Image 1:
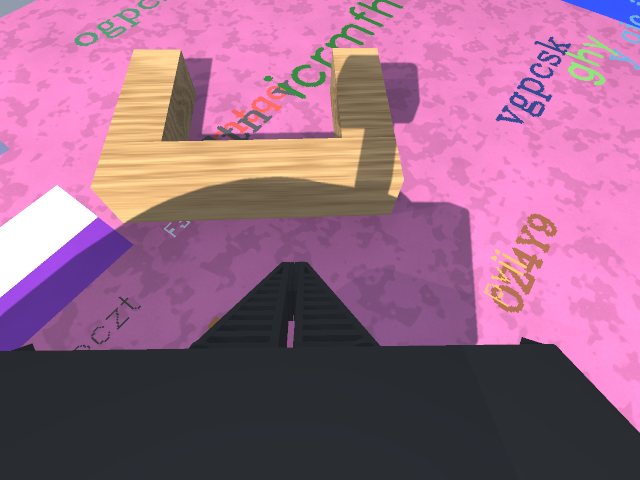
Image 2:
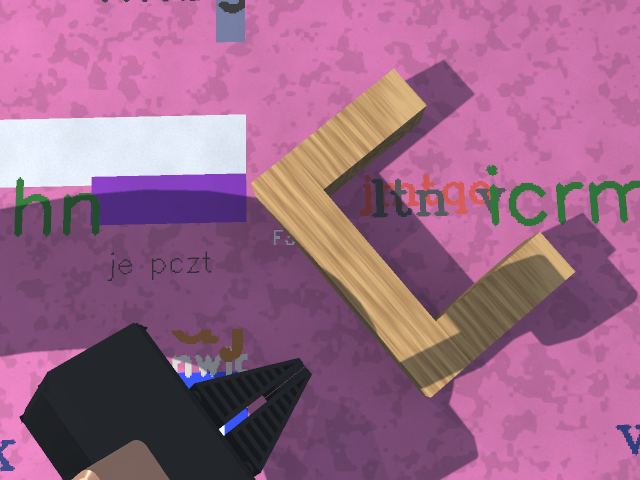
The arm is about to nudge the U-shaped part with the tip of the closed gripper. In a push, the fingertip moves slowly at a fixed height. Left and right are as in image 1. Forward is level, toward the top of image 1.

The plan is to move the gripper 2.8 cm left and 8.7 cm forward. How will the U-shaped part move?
It slides along with almost no turn.

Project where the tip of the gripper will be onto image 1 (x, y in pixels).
(245, 112)

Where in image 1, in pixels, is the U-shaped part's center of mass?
(257, 144)

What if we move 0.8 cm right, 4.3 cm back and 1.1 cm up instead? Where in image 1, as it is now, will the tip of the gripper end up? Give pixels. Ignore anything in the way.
(315, 398)

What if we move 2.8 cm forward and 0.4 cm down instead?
(297, 219)
